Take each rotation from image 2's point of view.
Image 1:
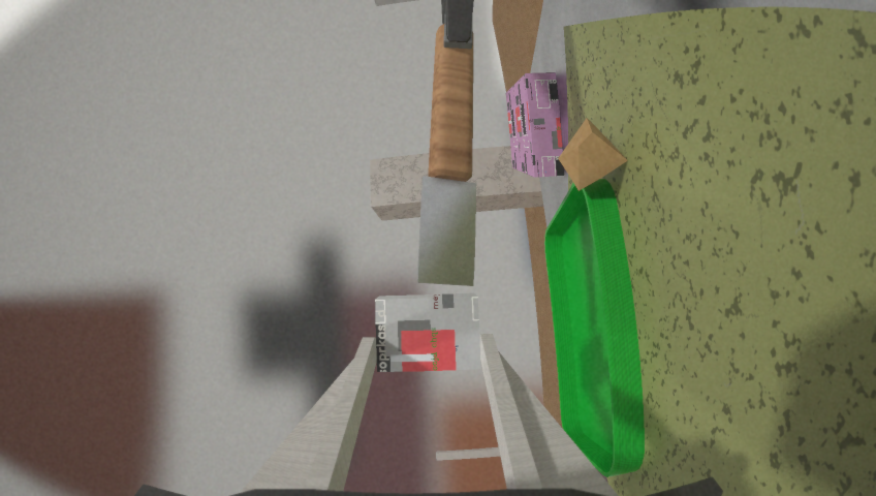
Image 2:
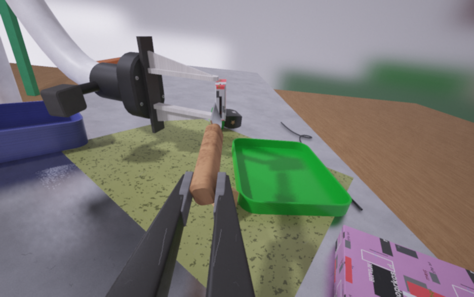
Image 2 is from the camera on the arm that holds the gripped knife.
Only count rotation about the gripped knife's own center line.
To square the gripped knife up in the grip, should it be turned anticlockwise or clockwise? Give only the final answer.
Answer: Clockwise

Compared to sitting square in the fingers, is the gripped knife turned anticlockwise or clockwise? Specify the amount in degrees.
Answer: 15° anticlockwise
